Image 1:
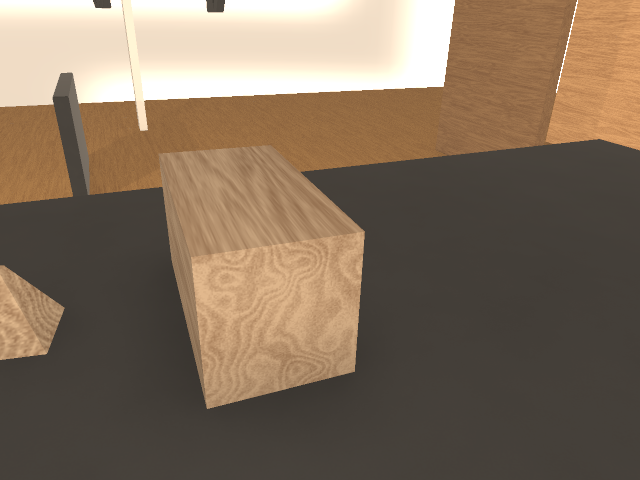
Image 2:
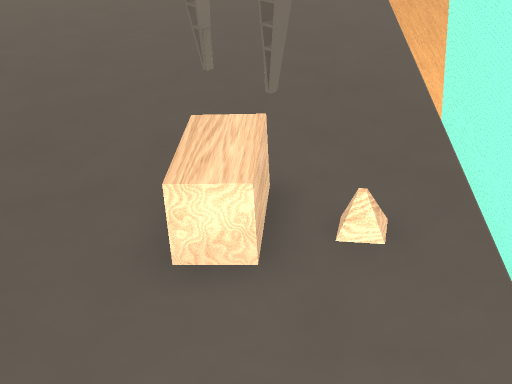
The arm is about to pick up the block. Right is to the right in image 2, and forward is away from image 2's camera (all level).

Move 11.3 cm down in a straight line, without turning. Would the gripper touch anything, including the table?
Yes
